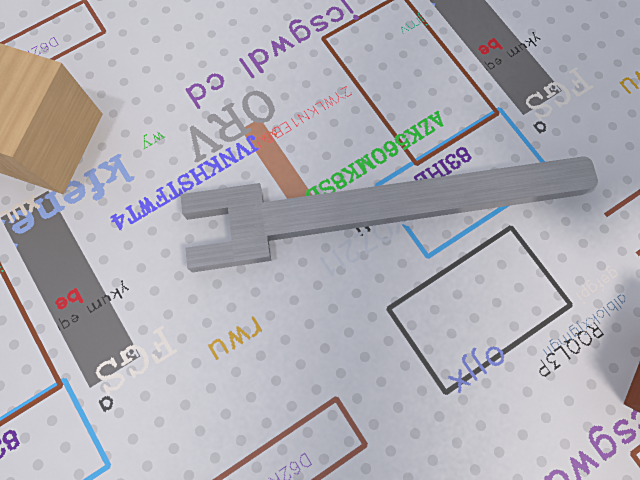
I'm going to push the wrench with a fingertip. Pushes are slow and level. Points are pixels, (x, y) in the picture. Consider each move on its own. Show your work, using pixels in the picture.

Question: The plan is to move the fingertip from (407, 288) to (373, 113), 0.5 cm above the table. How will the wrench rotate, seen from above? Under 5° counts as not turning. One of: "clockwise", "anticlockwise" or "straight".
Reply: Center of mass: (372, 206)
Looking along the push, its line passes 1.1 cm right of the center of mass.
Pushing on the right turns it counterclockwise.
Answer: anticlockwise

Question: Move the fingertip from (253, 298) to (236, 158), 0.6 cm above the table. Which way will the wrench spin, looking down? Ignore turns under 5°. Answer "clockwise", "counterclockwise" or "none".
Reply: Center of mass: (372, 206)
Looking along the push, its line passes 7.1 cm left of the center of mass.
Pushing on the left turns it clockwise.
Answer: clockwise

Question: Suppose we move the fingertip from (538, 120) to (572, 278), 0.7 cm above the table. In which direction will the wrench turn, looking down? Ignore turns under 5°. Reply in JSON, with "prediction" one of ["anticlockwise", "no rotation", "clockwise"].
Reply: Center of mass: (372, 206)
Looking along the push, its line passes 10.1 cm left of the center of mass.
Pushing on the left turns it clockwise.
Answer: {"prediction": "clockwise"}

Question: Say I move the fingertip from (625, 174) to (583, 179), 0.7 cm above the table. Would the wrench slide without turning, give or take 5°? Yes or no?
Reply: Center of mass: (372, 206)
The line of the push goes through the center of mass.
That leaves almost no lever to turn it.
Answer: Yes
